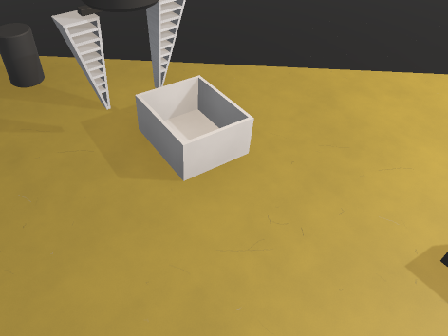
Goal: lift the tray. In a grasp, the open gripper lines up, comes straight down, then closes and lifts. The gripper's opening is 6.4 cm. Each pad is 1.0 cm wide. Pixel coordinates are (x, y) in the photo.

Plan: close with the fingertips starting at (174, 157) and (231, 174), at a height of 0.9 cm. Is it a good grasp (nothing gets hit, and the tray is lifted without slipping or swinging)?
No.
